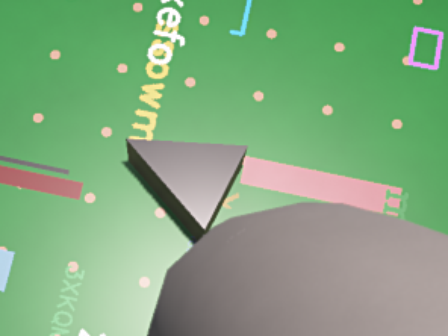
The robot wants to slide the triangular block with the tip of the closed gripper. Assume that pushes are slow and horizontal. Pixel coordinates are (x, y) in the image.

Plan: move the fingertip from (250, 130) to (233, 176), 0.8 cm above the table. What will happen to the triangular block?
It slides, and turns clockwise by about 30° (seen from above).
